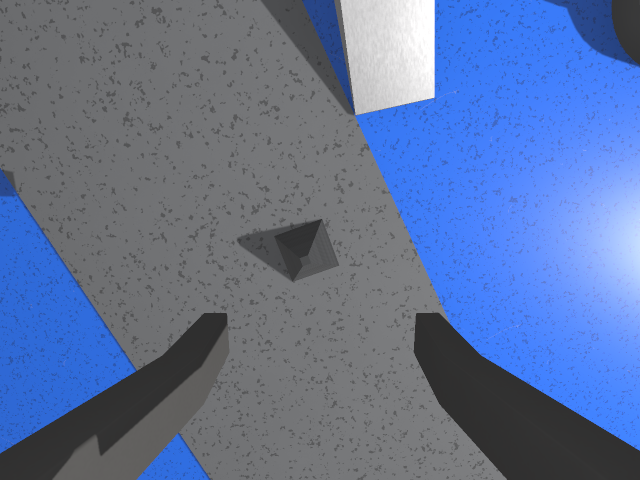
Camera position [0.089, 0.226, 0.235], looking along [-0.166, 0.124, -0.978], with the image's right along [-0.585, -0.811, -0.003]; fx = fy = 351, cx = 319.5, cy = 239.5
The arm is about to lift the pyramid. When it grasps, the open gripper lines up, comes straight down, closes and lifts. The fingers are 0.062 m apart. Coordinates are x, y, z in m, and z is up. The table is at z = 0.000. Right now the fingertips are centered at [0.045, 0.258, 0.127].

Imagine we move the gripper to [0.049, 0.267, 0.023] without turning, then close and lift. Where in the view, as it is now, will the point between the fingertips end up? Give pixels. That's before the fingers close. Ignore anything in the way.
[304, 258]

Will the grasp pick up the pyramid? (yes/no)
no
